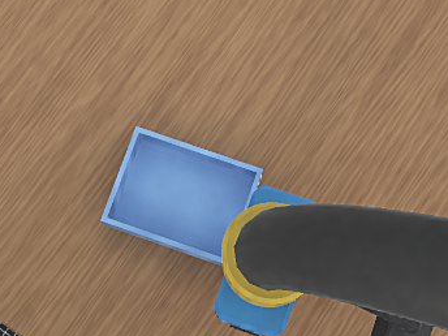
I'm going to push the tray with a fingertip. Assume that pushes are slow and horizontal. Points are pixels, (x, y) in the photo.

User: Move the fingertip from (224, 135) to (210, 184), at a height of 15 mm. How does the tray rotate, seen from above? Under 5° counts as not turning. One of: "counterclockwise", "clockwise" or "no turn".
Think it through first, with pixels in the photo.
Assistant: In the photo, it goes mostly down.
The center of mass is at (183, 198).
The push's line passes right of the center of mass.
Pushing down, right of the center of mass, turns it clockwise.
Answer: clockwise
